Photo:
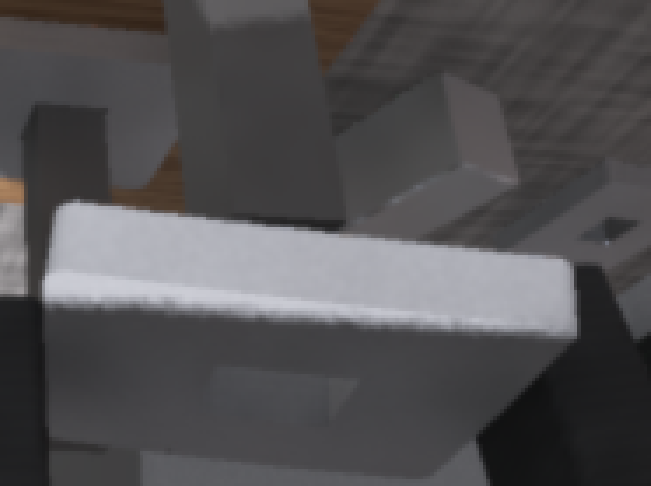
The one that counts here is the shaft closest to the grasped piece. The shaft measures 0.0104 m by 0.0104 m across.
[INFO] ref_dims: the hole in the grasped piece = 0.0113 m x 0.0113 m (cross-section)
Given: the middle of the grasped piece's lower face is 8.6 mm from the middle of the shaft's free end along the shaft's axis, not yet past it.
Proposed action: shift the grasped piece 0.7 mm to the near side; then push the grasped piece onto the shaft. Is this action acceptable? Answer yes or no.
No. That move goes the wrong way. Tilt the grasped piece's rear end 9.6° right and 4.5° to the far side, pivoting on its leading end. Turn it 13.0° clockwise, as seen from its rear end. Move the grasped piece 0.7 mm to the far side. Then guide it straight on.

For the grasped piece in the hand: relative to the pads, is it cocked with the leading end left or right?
right

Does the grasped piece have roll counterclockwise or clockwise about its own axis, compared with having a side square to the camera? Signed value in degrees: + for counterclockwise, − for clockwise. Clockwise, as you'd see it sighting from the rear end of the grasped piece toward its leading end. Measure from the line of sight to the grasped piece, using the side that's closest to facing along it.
-9.1
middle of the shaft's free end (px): (267, 244)
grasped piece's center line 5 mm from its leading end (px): (275, 391)
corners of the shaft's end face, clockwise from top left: (234, 214), (347, 221), (297, 270), (191, 265)
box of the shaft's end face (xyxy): [191, 214, 347, 270]
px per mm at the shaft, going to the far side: 4.6
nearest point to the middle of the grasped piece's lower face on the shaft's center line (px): (279, 338)
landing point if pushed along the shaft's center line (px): (267, 240)
